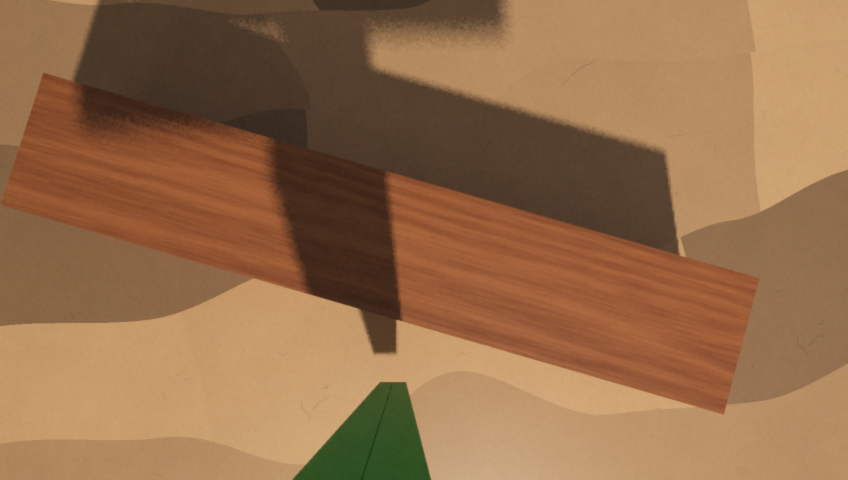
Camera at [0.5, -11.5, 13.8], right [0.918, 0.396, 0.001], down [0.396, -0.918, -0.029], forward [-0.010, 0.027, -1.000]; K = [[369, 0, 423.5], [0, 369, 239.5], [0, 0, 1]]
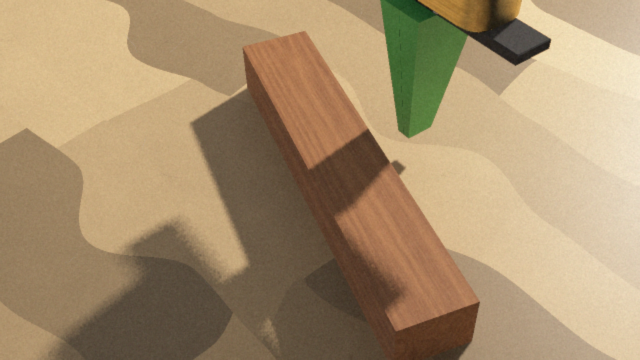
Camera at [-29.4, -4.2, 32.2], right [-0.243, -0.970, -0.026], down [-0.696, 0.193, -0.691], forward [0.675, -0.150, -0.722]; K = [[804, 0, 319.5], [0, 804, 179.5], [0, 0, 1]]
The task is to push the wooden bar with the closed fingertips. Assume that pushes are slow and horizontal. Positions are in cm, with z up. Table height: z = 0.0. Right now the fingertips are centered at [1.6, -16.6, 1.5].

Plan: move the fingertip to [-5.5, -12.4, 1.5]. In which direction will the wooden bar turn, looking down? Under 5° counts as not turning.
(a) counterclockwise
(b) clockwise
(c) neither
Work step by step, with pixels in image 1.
The push goes from [393, 405] to [246, 203].
In image 1, it goes mostly up.
The center of mass is at [385, 242].
The push's line passes left of the center of mass.
Pushing up, left of the center of mass, turns it clockwise.
Answer: b

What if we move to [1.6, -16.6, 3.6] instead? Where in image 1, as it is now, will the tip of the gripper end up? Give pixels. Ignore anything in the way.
[387, 438]
